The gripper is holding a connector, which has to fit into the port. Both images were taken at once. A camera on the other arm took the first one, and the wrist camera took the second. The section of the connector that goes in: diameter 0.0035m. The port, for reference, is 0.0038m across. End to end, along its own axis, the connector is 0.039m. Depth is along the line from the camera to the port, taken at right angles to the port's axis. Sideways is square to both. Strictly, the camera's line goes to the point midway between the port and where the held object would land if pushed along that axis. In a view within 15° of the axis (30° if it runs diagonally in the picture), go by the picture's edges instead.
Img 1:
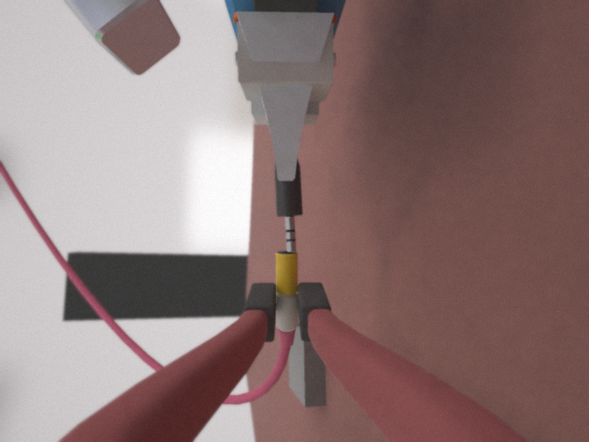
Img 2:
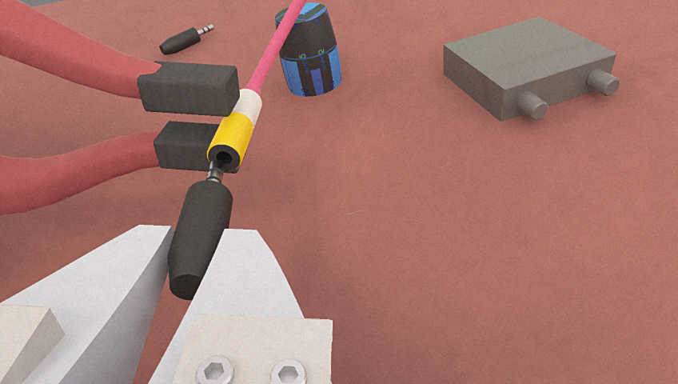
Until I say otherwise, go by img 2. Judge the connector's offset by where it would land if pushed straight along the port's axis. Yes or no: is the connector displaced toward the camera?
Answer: No
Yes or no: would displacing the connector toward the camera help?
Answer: Yes
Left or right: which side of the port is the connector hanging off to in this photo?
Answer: left
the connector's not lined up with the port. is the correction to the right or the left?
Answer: to the right
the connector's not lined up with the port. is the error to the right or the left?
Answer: to the left
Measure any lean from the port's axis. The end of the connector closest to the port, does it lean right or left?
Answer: It leans left.
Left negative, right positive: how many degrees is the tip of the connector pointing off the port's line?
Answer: -5.4°
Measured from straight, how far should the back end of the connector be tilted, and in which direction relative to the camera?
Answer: 5.7°, away from the camera
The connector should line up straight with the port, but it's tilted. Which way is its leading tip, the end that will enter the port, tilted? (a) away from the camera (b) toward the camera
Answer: a
